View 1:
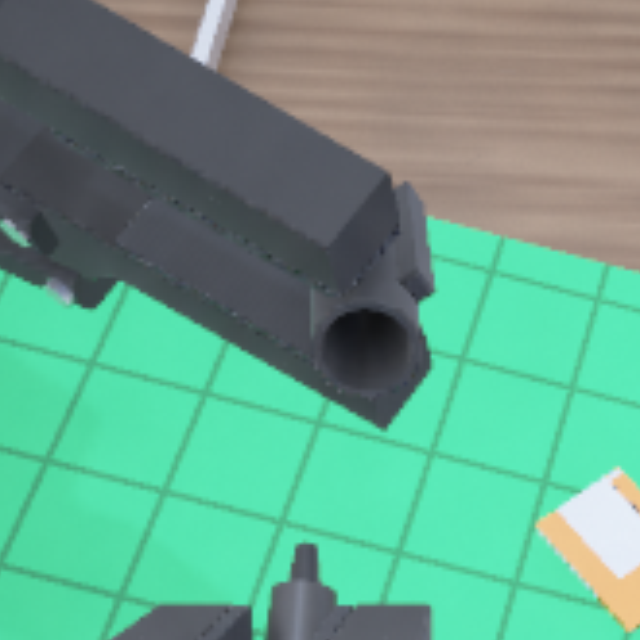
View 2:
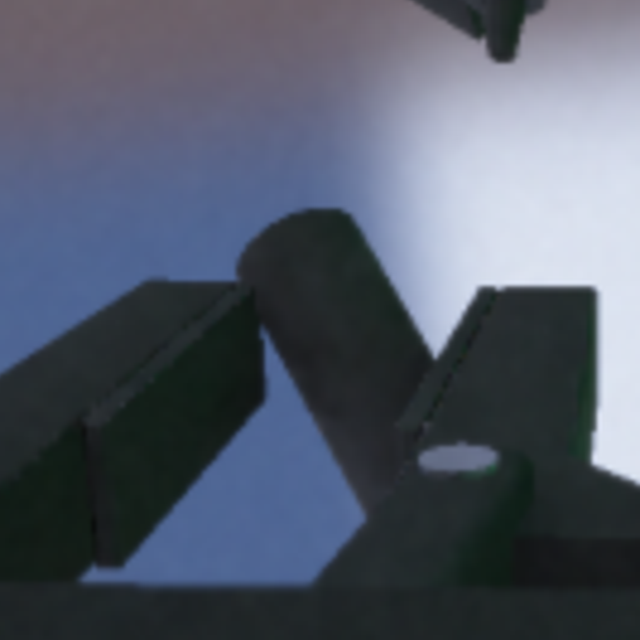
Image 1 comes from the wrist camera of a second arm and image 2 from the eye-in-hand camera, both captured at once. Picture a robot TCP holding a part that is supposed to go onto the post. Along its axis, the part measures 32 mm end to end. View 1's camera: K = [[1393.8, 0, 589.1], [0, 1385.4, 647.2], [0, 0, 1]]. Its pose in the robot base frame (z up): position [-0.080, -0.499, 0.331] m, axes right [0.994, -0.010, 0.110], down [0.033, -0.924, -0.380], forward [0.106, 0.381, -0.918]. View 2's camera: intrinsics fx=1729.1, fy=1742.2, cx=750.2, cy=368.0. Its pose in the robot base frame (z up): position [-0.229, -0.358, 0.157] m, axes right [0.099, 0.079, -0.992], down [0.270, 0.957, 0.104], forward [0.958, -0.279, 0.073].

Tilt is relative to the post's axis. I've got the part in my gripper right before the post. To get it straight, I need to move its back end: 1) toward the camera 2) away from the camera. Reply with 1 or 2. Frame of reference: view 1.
1
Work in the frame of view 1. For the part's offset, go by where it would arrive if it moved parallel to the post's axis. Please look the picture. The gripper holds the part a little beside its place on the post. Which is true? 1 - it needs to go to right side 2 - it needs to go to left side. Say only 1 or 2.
2
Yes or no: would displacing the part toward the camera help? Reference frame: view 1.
No
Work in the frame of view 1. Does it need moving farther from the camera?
Yes.
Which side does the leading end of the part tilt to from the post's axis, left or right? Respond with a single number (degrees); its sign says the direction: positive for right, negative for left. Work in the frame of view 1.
2.2
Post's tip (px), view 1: (306, 546)
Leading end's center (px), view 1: (366, 350)
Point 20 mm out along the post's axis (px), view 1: (317, 388)
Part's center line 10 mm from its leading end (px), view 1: (364, 306)
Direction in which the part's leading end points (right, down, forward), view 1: [0.14, 0.64, -0.75]
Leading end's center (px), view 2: (296, 249)
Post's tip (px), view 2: (501, 56)
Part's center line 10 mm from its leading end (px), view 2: (345, 335)
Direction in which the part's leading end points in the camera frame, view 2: [-0.52, -0.78, 0.36]
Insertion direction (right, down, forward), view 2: [0.01, -0.96, 0.27]
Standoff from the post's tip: 0.0146 m
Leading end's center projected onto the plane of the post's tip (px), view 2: (309, 97)
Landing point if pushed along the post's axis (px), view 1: (360, 478)
